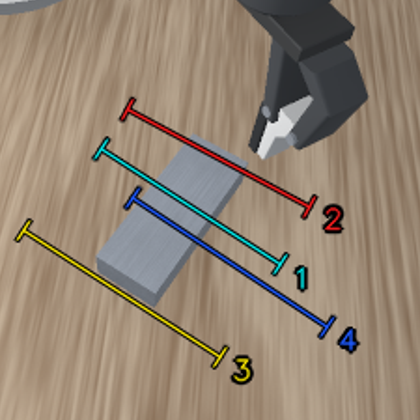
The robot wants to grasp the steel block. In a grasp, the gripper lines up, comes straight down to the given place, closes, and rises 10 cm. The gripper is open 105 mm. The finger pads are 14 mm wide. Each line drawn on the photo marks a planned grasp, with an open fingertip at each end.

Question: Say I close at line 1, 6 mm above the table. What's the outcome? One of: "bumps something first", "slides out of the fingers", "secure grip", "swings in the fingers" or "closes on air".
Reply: secure grip
